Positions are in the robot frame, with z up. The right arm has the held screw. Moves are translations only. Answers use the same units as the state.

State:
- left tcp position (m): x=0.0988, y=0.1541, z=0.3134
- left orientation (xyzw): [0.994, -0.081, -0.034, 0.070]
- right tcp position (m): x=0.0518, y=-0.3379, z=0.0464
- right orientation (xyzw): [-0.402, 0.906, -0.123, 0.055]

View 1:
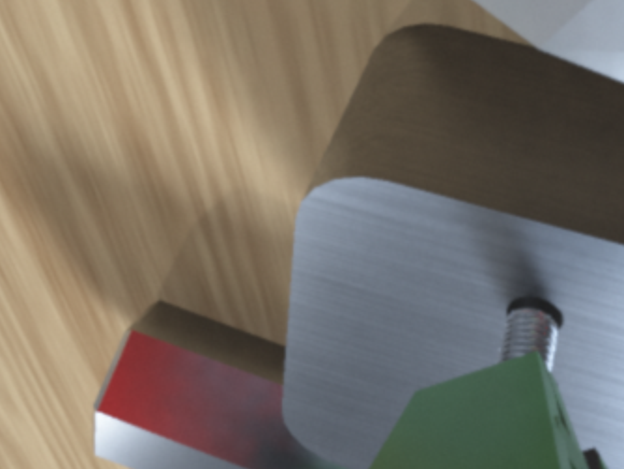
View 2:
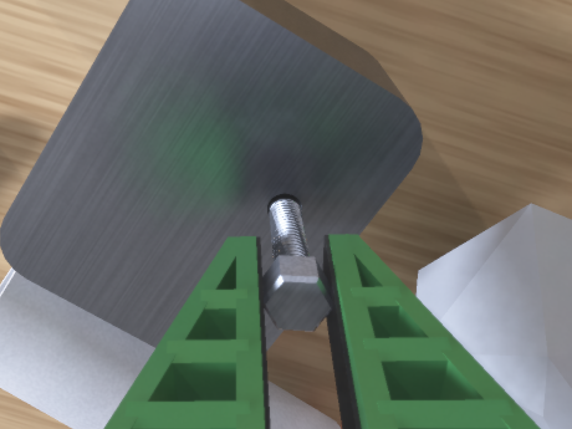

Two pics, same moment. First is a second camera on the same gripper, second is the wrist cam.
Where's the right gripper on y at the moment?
-0.3379
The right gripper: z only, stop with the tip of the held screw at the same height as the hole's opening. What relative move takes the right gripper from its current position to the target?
x=0.0000, y=0.0000, z=-0.0013
